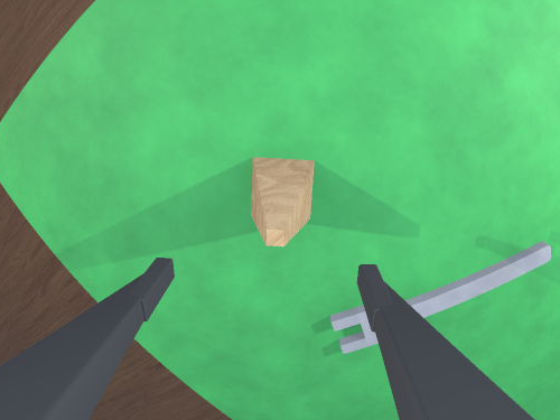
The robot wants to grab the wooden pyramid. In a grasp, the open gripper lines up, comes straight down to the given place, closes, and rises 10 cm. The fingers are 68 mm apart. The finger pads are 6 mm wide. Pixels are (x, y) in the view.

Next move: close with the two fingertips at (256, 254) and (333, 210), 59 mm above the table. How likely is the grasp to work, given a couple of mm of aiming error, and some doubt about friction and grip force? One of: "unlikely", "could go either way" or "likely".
unlikely
